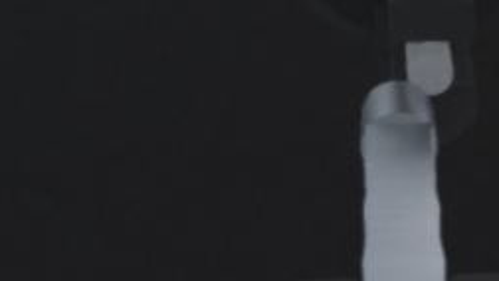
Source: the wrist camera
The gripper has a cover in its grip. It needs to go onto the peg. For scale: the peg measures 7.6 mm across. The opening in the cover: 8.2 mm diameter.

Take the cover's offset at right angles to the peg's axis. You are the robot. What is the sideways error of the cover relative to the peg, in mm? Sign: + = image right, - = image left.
-5.9 mm
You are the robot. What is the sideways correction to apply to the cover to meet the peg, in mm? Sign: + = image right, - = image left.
+5.9 mm
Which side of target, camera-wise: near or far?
Far.
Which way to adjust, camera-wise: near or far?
Near.
